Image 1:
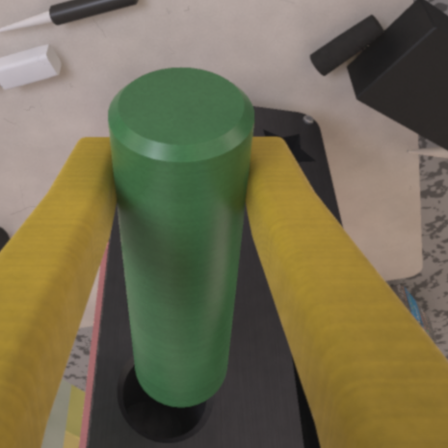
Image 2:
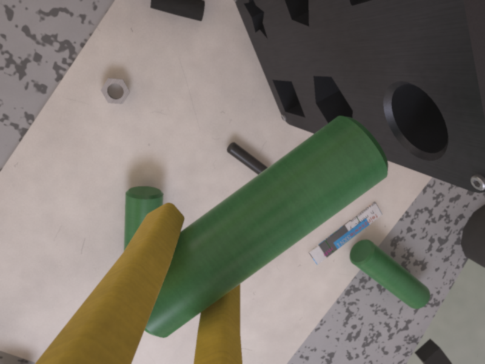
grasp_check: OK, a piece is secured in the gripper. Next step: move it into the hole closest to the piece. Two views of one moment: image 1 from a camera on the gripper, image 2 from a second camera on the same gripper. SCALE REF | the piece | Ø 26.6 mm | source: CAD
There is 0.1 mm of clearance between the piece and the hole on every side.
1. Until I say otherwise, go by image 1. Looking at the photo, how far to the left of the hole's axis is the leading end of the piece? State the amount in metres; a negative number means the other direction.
-0.0014

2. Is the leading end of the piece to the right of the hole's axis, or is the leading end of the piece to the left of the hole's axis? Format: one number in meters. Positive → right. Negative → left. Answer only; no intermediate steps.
0.0014

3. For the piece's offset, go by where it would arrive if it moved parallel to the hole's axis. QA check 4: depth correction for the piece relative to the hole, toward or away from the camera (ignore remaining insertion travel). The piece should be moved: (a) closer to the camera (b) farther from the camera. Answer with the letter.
a

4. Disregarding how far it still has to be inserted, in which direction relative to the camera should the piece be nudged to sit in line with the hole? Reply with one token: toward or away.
toward

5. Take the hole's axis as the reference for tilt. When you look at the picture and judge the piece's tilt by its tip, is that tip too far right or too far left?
The tip is too far right.

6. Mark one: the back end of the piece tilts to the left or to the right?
left
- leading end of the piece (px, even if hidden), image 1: x=181, y=364
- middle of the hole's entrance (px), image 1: x=165, y=391
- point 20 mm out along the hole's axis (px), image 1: x=176, y=364
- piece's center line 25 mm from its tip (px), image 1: x=181, y=317
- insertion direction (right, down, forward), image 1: [-0.17, 0.68, 0.72]
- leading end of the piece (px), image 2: x=365, y=144
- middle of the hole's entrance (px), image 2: x=412, y=122
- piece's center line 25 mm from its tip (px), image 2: x=306, y=186
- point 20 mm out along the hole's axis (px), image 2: x=365, y=148
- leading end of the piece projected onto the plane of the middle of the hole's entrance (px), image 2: x=411, y=118
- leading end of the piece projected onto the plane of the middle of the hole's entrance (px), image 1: x=170, y=391
